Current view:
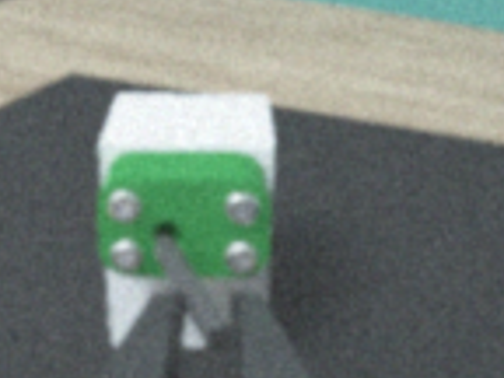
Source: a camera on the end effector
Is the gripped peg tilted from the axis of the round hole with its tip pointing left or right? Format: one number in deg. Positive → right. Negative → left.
-19.9
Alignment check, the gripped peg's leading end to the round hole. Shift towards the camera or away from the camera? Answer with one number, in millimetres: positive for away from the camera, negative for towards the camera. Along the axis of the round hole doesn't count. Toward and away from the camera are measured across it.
-0.4
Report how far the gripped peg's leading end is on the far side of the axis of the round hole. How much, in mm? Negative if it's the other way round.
0.4
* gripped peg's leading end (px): (162, 242)
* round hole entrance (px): (167, 235)
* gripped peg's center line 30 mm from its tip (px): (213, 329)
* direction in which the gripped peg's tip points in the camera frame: [-0.34, -0.36, 0.87]
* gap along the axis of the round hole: 2.3 mm
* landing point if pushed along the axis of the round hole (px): (163, 236)
